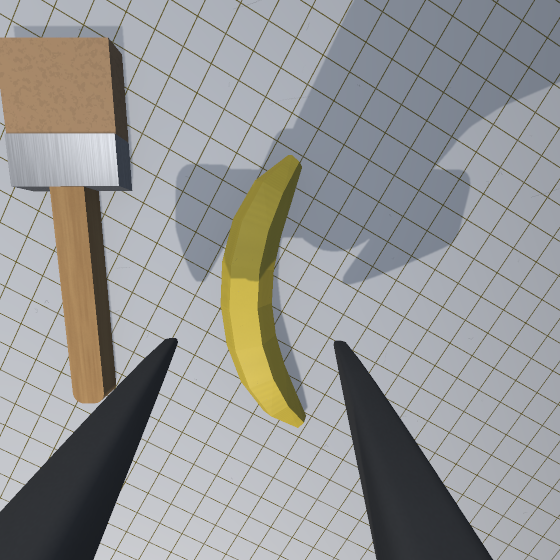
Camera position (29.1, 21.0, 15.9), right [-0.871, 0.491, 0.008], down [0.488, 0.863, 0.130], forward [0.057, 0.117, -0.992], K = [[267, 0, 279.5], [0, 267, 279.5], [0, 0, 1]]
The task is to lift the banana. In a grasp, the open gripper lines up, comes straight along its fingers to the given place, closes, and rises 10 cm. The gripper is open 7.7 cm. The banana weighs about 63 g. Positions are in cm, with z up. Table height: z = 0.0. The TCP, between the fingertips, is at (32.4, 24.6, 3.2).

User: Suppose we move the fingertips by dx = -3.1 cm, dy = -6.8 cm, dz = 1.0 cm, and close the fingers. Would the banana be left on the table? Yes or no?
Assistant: Yes

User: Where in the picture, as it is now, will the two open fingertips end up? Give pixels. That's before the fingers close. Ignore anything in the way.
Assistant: (145, 179) and (328, 182)

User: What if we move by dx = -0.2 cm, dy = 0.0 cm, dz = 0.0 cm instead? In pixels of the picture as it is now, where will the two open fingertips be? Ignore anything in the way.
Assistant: (182, 339) and (338, 341)

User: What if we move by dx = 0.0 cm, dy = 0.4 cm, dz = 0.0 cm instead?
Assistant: (182, 348) and (338, 350)

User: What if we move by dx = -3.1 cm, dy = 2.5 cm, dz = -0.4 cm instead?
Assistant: (257, 349) and (407, 352)

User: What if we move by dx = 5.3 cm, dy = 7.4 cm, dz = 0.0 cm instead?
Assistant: (167, 503) and (311, 505)
